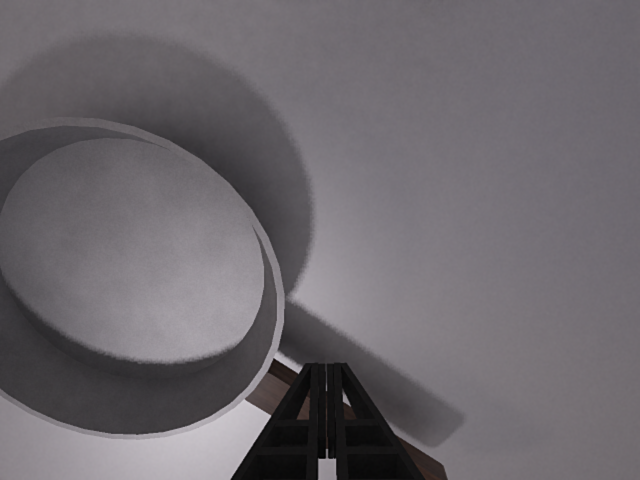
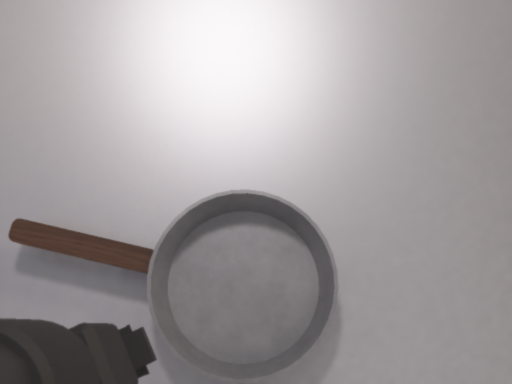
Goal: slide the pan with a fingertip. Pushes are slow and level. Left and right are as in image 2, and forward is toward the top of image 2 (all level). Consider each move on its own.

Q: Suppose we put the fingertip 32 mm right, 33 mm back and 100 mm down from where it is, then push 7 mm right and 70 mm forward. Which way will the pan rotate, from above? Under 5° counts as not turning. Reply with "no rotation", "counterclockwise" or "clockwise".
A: clockwise

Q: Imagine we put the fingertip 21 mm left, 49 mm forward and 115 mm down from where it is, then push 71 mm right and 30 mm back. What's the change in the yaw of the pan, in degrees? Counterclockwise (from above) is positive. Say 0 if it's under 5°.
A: 31

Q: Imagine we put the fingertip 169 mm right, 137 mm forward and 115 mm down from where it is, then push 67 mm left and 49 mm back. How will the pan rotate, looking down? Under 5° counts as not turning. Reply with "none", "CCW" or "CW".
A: none

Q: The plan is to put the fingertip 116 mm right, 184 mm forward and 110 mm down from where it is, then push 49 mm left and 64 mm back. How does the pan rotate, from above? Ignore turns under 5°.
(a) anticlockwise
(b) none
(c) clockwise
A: a

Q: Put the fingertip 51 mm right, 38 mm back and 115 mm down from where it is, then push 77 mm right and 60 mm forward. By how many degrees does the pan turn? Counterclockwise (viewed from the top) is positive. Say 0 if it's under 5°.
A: 35

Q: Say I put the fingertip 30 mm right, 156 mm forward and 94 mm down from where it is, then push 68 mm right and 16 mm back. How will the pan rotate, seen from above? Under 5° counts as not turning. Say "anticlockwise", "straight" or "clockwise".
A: clockwise
